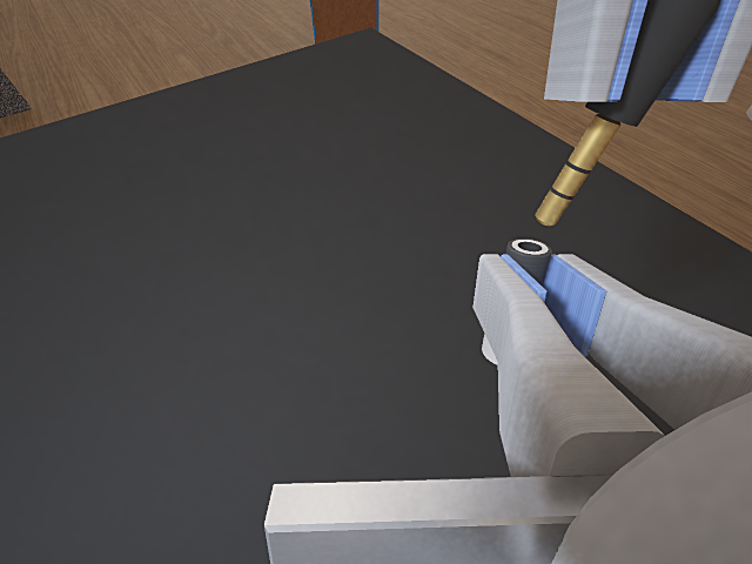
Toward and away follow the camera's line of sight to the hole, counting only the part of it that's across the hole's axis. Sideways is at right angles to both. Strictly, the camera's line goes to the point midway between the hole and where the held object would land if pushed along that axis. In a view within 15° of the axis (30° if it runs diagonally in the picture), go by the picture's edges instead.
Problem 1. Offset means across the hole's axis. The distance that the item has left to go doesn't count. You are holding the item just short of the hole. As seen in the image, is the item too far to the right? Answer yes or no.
Yes
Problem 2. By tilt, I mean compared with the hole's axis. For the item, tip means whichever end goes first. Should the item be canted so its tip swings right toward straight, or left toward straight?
Right
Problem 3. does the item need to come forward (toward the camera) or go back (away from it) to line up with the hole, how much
forward, 1.6 mm
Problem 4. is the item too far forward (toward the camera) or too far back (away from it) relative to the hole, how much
too far back, 1.6 mm
